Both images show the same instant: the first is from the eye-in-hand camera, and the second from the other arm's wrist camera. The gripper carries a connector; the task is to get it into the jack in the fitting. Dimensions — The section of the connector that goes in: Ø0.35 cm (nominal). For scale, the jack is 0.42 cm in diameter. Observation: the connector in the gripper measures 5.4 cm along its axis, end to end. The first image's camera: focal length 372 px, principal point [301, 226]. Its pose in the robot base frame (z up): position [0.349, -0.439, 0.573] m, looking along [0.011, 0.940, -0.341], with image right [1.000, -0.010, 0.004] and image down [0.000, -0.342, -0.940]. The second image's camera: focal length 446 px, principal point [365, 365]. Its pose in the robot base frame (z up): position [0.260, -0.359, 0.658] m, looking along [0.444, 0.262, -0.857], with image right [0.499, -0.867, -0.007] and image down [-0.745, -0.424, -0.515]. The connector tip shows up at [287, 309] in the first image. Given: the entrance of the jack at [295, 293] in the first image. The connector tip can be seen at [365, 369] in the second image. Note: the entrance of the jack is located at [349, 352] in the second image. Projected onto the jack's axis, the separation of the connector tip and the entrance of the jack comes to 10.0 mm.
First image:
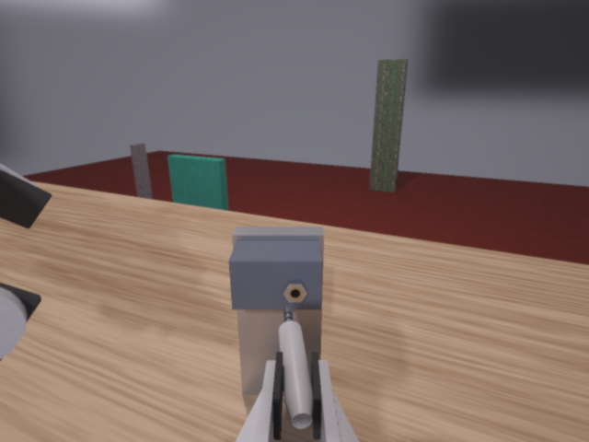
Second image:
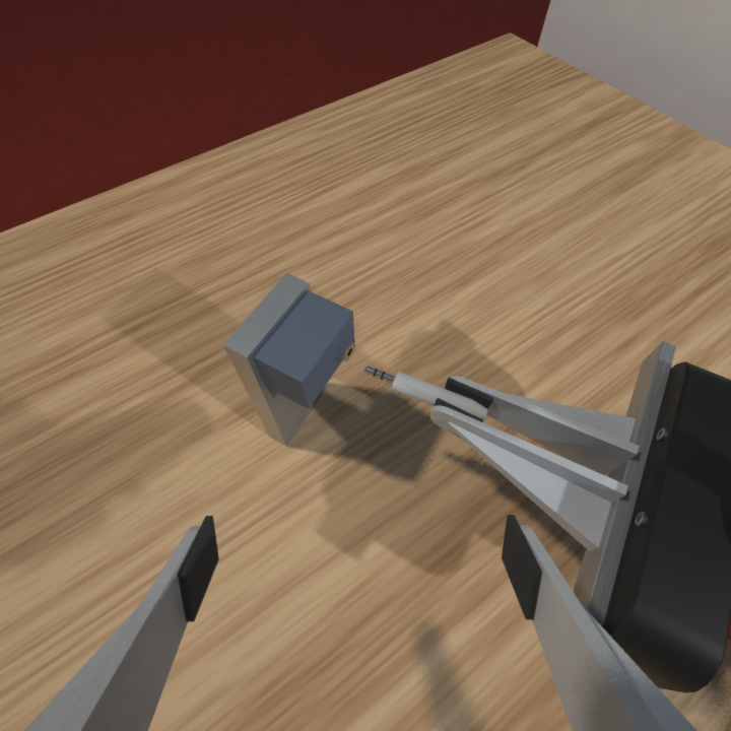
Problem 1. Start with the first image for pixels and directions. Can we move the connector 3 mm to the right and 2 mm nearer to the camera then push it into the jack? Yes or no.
No. Tilt the connector's rear end 6° to the left, pivoting on its tip. Then make that move, and guide it straight in.
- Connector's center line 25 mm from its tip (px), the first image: [292, 350]
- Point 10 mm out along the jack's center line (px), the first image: [295, 306]
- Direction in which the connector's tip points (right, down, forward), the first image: [-0.11, -0.35, 0.93]
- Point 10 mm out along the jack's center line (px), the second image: [369, 361]
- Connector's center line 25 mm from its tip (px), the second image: [419, 389]
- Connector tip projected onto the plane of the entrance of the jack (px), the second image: [346, 359]
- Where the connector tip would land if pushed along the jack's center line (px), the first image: [287, 296]
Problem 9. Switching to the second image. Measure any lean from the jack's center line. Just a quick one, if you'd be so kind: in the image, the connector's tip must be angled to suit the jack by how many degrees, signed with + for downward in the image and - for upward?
-5°
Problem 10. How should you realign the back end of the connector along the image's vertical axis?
Tilt it down
